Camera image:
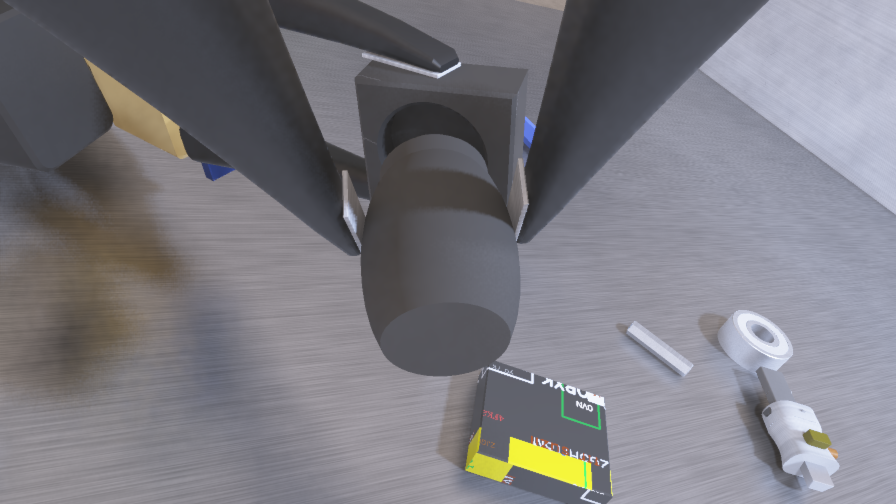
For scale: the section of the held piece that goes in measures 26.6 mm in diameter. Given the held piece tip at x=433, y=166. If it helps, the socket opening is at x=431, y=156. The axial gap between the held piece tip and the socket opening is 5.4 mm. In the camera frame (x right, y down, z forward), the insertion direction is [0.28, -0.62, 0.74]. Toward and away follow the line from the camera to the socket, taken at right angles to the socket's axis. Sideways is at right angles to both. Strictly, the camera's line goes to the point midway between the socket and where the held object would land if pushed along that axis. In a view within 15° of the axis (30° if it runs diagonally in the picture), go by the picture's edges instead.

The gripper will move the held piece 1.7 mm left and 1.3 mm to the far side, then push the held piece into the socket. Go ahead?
Not yet. Swing the held piece's tail end 21.0° left, pivoting on its leading end. Then make that move, and guide it straight in.
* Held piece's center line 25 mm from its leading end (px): x=438, y=238
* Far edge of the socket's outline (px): x=410, y=192
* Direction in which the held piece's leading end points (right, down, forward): [-0.06, -0.74, 0.67]
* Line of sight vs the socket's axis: 34.9°
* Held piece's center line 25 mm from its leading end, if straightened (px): x=399, y=224
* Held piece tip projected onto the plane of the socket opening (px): x=439, y=156
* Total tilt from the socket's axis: 21.1°
